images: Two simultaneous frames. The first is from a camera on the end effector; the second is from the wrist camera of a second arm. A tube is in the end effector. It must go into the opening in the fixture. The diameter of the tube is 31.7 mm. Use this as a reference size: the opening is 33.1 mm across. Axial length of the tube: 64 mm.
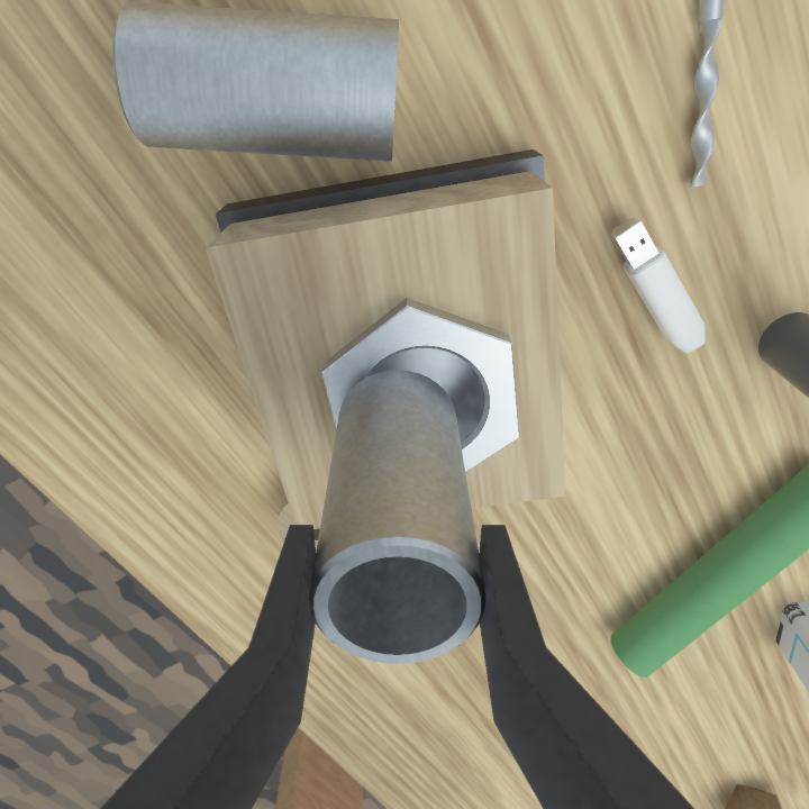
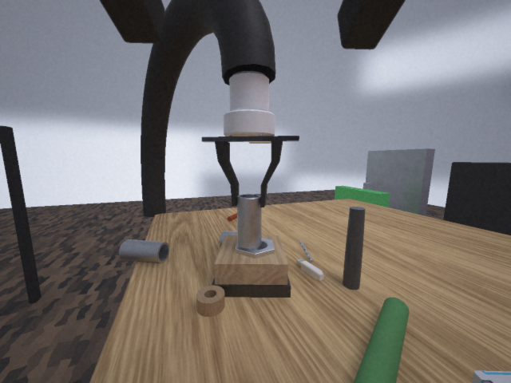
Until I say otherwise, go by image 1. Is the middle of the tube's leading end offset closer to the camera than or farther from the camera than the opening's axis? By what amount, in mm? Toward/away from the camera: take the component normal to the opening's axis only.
Farther, 3.6 mm
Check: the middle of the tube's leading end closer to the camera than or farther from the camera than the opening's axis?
Farther
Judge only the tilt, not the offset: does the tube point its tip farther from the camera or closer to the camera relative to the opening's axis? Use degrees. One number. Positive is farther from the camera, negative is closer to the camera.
0
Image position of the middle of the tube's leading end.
(397, 422)
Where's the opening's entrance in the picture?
(423, 406)
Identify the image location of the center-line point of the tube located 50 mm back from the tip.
(397, 554)
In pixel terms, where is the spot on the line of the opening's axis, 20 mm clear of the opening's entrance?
(426, 447)
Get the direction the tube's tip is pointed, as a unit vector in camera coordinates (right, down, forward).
[0.00, -0.49, 0.87]
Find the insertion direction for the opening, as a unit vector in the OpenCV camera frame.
[0.00, -0.49, 0.87]
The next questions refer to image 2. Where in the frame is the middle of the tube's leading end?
(249, 243)
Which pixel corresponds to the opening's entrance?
(255, 244)
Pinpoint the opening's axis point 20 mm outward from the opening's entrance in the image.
(255, 229)
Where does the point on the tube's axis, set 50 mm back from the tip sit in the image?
(249, 206)
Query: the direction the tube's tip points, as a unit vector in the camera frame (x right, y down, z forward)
[-0.01, 0.99, 0.15]
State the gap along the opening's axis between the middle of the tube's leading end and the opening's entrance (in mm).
2.1 mm
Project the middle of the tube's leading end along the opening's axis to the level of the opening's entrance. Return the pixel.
(249, 244)
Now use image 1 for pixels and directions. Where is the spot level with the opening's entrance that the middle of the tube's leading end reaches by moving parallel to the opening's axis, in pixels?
(397, 418)
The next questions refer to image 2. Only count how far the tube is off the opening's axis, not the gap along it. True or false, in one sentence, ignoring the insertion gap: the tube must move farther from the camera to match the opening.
True, it must move farther from the camera.
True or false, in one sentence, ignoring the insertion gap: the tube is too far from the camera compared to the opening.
False, it is not too far from the camera.
